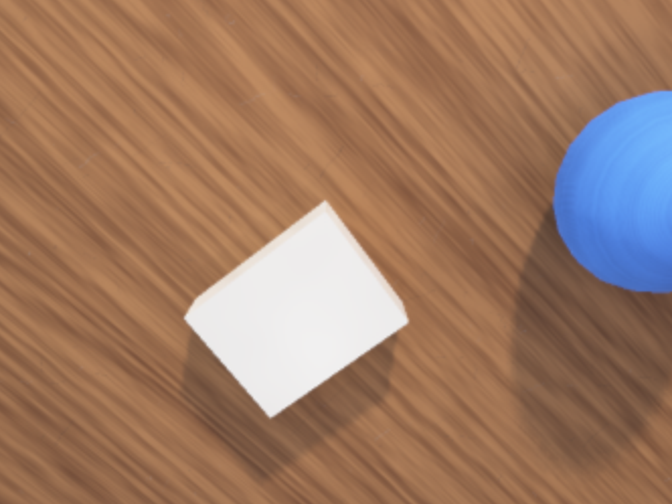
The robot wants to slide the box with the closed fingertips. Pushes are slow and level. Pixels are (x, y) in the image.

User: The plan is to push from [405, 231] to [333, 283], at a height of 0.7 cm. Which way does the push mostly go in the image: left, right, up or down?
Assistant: left

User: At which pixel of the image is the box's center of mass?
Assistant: [297, 309]

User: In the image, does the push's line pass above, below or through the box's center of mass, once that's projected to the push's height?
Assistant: Through it

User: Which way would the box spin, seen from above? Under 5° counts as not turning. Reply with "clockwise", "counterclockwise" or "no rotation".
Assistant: no rotation
